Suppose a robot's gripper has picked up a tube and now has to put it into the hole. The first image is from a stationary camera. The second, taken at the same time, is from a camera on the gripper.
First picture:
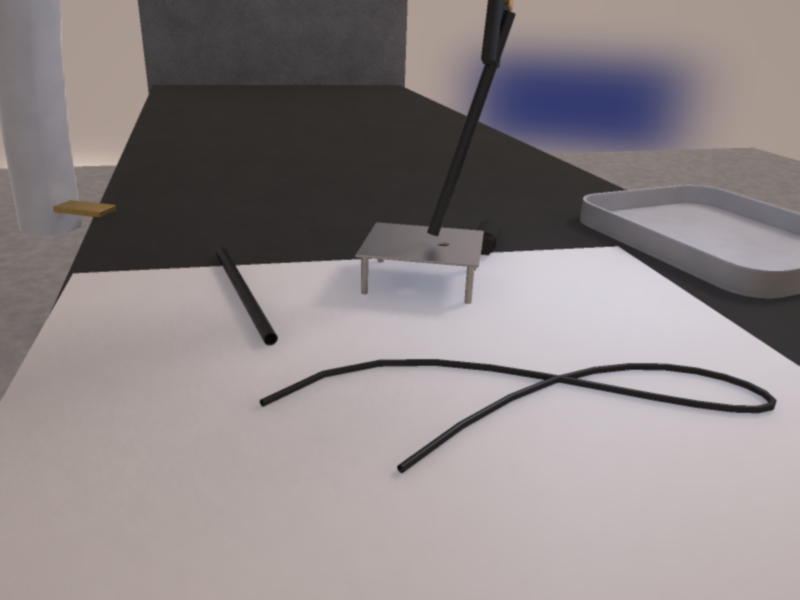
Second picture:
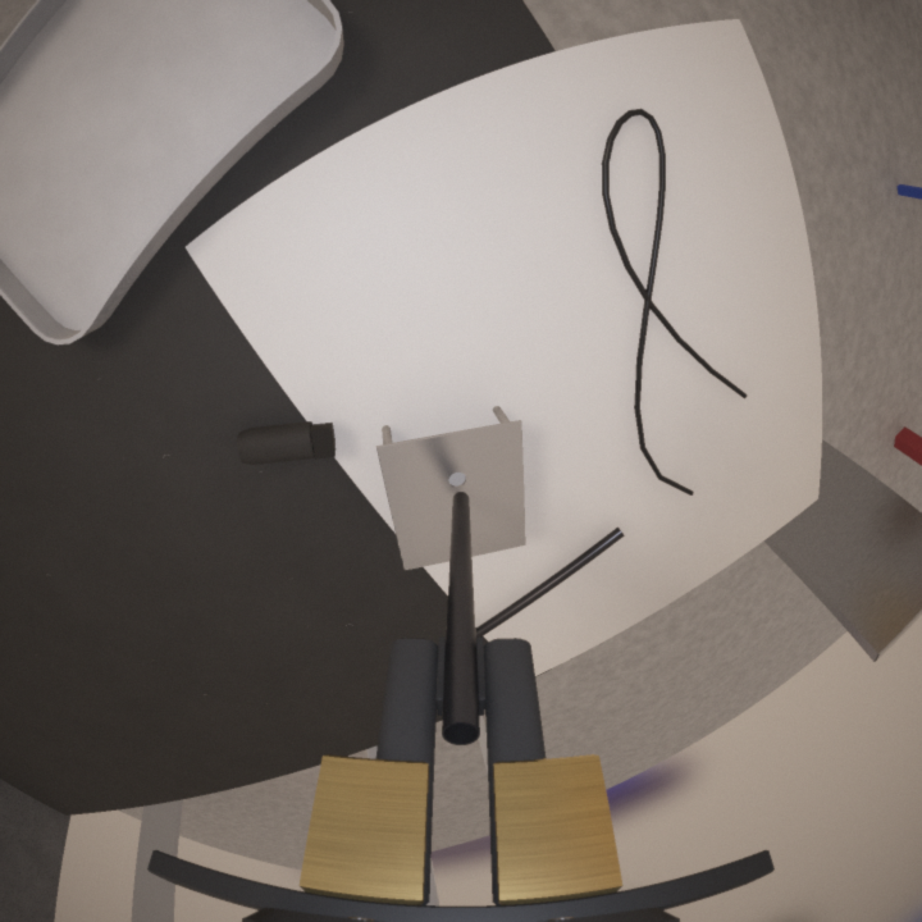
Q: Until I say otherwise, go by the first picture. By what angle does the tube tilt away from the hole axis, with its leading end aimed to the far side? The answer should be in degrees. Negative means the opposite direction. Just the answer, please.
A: -8
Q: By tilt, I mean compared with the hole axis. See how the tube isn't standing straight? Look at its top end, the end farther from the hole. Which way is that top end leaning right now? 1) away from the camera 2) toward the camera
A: 1
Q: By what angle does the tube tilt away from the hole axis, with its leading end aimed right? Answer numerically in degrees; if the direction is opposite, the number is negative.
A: -16
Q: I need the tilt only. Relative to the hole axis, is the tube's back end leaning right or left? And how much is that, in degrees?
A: Right, 16 deg
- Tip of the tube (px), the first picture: (432, 234)
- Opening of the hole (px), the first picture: (442, 244)
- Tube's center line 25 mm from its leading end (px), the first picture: (444, 200)
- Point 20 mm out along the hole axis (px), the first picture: (444, 217)
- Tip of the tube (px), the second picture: (460, 499)
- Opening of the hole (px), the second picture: (457, 480)
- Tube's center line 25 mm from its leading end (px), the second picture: (460, 517)
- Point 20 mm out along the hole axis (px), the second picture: (465, 501)
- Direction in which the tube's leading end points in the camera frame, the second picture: [0.00, -0.27, 0.96]
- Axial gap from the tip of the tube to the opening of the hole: 7 mm
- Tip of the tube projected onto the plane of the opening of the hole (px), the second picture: (458, 492)
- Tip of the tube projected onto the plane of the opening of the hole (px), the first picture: (432, 243)
